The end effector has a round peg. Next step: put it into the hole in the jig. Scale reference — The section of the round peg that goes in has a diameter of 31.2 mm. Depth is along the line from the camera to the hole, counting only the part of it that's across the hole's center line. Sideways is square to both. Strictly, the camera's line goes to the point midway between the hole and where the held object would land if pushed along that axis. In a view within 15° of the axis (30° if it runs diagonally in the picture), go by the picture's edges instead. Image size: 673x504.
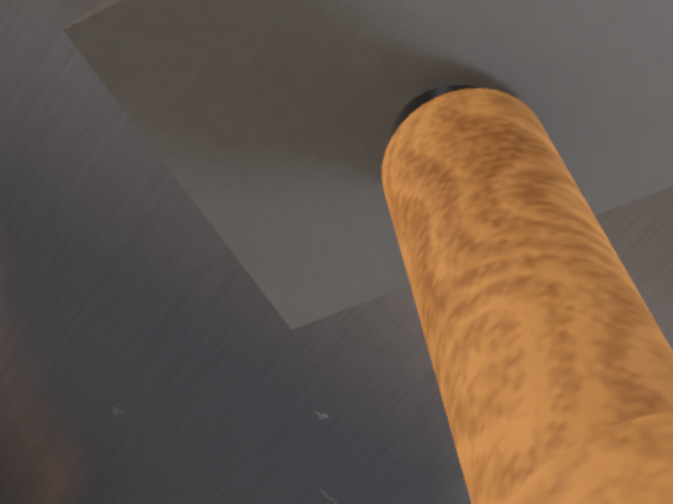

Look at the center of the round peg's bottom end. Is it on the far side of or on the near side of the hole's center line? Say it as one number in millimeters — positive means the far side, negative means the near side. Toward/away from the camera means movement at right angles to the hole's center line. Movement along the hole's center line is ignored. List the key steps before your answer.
Leading end at [464, 158], hole at [469, 158]
Gap along the axis ≈ 8.3 mm
Pushed straight in, it lands at [476, 134]
Its miss has a component of 24.1 px to the near side
Scale that way ≈ 4.18 px/mm
Offset = 24.1 / 4.18 = 5.8 mm
So: -5.8
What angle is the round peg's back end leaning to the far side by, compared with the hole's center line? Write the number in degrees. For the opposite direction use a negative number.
-15
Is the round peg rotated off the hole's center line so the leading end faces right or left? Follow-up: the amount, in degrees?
left, 24°
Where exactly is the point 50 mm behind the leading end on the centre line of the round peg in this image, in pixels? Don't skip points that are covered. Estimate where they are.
[534, 323]
